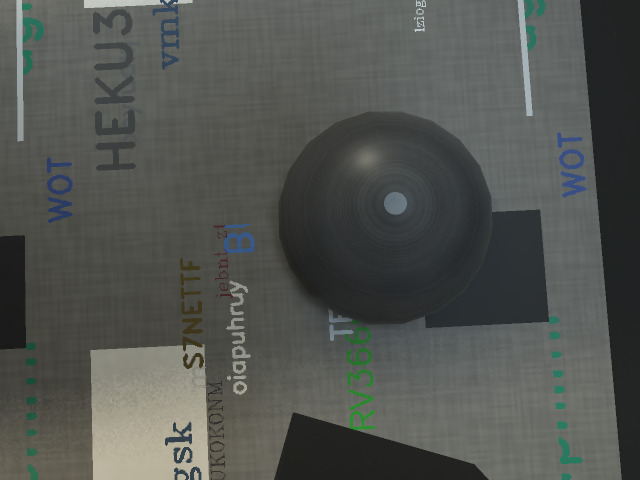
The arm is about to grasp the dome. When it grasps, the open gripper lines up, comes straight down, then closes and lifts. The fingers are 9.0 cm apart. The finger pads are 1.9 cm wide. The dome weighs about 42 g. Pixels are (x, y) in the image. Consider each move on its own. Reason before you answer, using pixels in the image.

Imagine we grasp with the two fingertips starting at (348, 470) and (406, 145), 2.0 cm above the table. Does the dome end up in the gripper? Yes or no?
Way in: a finger hits the dome at (402, 137).
Answer: No

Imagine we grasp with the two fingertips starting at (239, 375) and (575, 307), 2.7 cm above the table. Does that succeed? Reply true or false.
Way in: clear.
Between the pads: nothing. They close 0.8 cm short of it.
Answer: false
